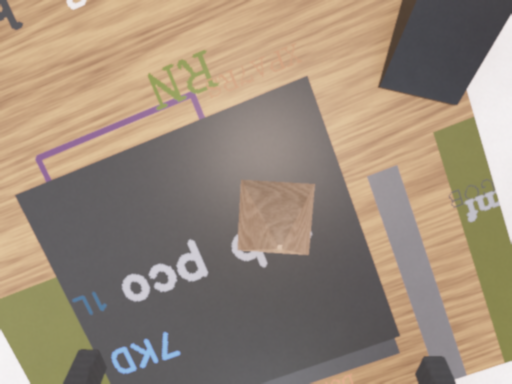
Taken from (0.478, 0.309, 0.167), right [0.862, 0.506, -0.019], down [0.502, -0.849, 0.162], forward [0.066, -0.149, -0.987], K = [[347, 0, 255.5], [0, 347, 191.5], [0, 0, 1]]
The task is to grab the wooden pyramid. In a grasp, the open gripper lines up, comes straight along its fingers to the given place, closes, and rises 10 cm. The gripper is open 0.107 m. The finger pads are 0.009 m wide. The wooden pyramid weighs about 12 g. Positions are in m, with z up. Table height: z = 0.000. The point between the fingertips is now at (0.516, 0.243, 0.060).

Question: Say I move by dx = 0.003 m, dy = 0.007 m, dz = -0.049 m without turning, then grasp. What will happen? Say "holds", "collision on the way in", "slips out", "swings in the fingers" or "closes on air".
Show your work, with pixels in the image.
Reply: Open fingertips: (162, 285) and (387, 288)
Their height above the table: 0.011 m
Way in: clear.
Between the pads: nothing. They close 0.018 m to the side of it.
Answer: closes on air

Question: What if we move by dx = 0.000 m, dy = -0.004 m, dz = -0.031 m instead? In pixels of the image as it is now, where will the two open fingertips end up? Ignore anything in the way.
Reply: (132, 319) and (380, 323)
